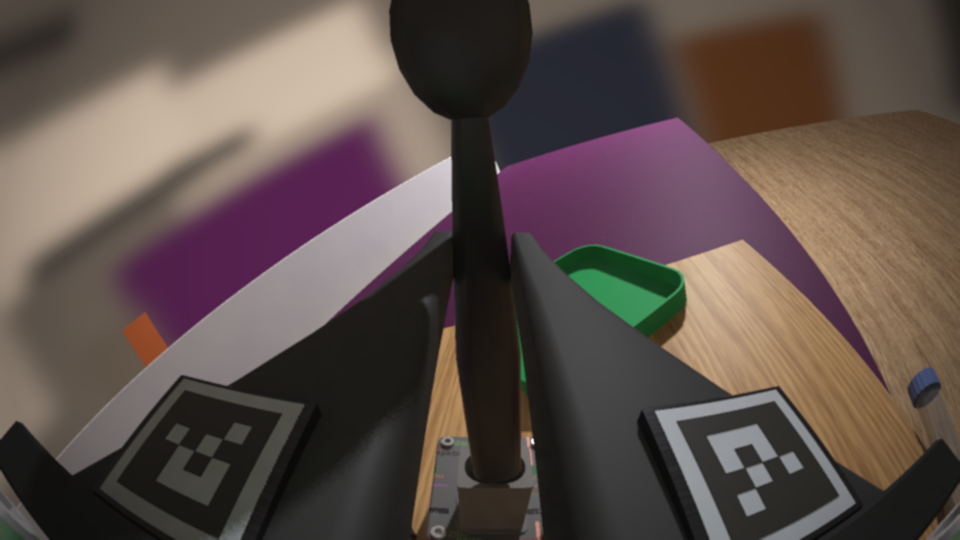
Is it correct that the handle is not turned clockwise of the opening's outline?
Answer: Yes
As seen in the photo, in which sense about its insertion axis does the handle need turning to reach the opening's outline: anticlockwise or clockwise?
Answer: clockwise
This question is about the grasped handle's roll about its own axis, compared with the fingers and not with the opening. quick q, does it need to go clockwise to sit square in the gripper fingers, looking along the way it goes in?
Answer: yes
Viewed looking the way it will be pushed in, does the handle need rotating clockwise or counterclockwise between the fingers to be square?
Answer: clockwise
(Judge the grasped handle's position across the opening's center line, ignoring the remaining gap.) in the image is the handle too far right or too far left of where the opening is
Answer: too far right
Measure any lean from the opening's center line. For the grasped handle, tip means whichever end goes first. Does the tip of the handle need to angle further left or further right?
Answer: Further left
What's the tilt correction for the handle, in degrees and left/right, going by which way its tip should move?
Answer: 5° left
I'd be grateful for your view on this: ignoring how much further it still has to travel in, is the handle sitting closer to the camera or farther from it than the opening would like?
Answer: closer
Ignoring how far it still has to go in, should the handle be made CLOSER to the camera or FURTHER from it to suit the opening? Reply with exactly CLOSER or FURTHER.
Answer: FURTHER
